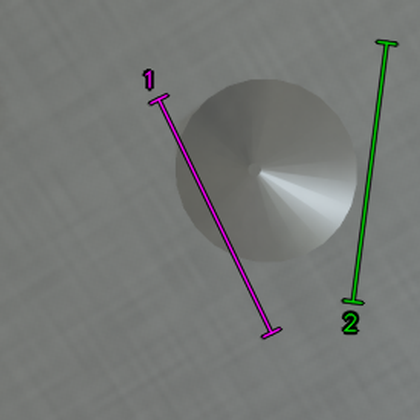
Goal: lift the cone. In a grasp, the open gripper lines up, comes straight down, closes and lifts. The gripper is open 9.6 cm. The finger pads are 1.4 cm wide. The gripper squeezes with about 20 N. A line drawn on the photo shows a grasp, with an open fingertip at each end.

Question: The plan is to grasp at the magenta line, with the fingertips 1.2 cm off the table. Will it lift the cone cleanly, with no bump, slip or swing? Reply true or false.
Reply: false
